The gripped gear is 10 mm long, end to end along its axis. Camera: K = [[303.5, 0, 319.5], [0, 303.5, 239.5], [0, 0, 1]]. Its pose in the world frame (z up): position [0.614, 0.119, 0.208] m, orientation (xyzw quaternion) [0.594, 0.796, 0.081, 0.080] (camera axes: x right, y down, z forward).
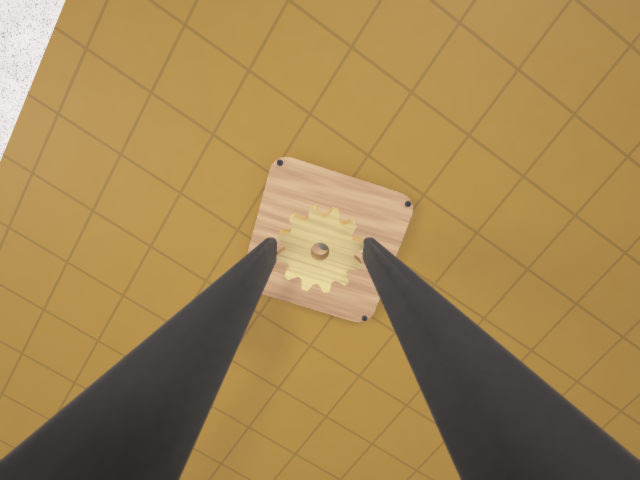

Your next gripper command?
Shift the gripped gear 3.0 mm right and 1.6 mm up in the image. Then slide it straight on.
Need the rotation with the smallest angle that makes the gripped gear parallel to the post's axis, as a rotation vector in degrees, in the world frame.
[2, 0, 0]
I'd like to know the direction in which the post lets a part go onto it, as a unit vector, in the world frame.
[0.00, 0.00, -1.00]
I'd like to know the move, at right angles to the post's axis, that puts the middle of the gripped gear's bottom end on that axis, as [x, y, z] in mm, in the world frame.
[-2.4, 2.4, 0.0]
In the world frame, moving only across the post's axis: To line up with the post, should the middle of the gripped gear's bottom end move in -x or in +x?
-x
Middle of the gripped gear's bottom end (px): (319, 246)
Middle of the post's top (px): (325, 242)
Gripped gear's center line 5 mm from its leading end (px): (319, 249)
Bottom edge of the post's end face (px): (325, 250)
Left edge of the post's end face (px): (317, 242)
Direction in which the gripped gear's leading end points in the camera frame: [0.00, -0.23, 0.97]
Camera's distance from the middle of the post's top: 15.7 cm
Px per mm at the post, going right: 1.9
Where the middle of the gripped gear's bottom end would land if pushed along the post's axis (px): (320, 245)
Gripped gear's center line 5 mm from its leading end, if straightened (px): (319, 249)
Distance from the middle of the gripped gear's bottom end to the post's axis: 3.4 mm
